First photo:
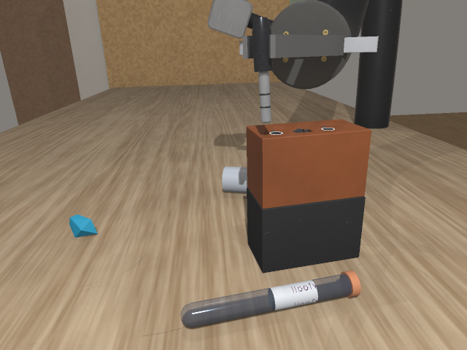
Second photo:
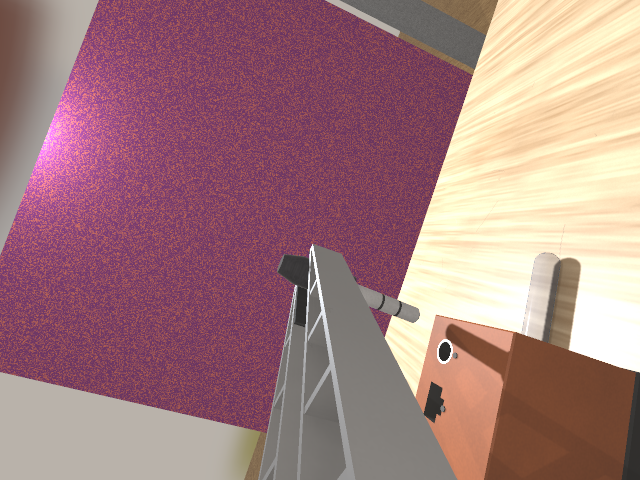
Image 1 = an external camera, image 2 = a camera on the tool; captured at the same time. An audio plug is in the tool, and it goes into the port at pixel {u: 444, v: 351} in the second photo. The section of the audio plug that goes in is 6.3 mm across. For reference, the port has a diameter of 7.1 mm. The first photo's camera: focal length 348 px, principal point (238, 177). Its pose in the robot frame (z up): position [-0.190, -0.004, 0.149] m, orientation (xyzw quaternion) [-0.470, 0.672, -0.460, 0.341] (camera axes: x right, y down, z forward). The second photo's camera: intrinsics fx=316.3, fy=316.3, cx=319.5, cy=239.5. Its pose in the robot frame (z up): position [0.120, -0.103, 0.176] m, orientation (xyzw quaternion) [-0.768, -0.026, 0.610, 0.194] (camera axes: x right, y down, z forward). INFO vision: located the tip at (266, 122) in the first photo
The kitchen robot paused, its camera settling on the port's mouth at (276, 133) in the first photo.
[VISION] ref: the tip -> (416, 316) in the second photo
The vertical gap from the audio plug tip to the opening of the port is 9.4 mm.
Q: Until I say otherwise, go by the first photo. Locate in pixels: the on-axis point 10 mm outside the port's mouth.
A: (276, 117)

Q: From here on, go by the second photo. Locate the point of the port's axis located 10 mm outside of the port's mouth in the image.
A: (421, 344)

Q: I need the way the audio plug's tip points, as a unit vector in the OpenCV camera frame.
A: [0.91, 0.38, 0.20]

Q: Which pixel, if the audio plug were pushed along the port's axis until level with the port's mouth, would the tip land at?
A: (436, 322)

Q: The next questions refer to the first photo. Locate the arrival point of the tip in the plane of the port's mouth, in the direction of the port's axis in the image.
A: (266, 137)

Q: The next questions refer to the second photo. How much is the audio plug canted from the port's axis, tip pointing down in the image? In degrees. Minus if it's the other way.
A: 3

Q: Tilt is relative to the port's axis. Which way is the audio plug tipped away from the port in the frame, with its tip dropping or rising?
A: dropping

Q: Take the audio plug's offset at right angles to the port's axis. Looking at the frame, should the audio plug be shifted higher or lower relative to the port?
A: Lower

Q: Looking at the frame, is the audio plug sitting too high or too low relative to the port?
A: Too high

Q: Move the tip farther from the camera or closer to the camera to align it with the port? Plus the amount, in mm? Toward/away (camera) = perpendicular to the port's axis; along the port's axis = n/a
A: 8.9 mm closer

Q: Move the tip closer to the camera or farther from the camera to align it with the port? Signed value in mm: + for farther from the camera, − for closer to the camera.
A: -8.9

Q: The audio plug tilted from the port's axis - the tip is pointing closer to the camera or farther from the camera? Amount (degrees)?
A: 1° farther

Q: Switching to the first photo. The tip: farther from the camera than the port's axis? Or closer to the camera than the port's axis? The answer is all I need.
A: closer

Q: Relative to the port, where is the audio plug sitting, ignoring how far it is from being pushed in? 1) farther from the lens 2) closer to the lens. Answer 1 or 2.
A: 2
